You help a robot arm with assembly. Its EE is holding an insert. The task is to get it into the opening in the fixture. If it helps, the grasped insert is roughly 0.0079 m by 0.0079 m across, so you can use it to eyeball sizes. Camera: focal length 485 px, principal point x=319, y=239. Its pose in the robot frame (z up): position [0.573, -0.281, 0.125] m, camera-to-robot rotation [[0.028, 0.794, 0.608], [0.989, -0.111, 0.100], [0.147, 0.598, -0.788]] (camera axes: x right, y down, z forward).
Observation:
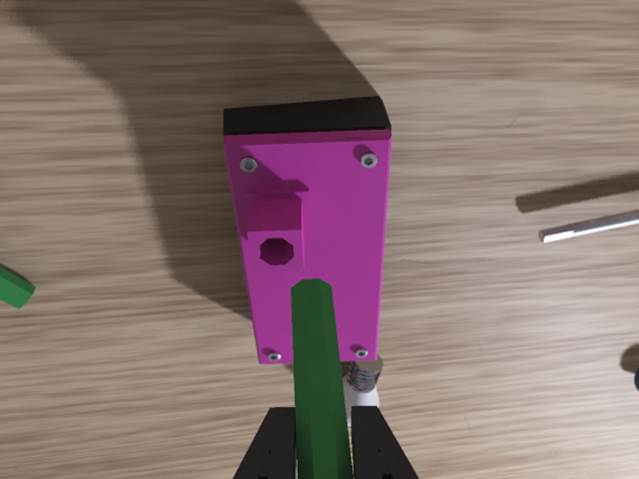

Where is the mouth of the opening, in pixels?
x=276, y=251
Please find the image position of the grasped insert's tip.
x=311, y=291
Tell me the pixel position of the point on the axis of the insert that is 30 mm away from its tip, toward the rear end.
x=322, y=446
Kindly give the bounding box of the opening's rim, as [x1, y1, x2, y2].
[258, 237, 294, 265]
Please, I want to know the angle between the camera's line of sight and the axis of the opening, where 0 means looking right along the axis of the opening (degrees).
39°
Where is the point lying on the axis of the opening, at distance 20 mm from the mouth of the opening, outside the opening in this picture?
x=272, y=314
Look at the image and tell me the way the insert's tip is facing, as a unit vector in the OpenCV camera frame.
[-0.07, -0.71, 0.70]
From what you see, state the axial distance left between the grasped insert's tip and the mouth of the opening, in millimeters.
20 mm
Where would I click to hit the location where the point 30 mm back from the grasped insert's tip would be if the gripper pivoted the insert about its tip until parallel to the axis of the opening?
x=314, y=434
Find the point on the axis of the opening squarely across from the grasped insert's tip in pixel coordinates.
x=272, y=313
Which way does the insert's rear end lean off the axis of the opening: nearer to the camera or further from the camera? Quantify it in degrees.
further, 8°
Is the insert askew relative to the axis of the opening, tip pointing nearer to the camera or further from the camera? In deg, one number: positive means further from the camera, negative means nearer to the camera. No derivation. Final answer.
-8
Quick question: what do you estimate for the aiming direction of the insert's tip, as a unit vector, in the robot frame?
[-0.13, 0.08, -0.99]
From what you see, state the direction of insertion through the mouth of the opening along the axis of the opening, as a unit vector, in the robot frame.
[0.00, 0.12, -0.99]
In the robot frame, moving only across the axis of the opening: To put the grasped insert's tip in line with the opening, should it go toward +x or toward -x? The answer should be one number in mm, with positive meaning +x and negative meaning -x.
5
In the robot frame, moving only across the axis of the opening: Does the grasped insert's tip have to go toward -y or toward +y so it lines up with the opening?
-y
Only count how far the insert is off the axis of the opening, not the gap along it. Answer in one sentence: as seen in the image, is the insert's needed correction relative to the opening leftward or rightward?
Its needed correction is leftward.
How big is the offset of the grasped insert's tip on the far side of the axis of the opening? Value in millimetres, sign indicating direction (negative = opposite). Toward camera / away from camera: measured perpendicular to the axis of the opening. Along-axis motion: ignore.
-6
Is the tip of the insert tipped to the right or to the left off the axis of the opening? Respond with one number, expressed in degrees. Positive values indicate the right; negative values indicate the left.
-3
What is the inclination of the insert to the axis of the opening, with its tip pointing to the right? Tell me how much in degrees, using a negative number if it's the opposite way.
-3
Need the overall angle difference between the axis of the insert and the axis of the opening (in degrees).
8°
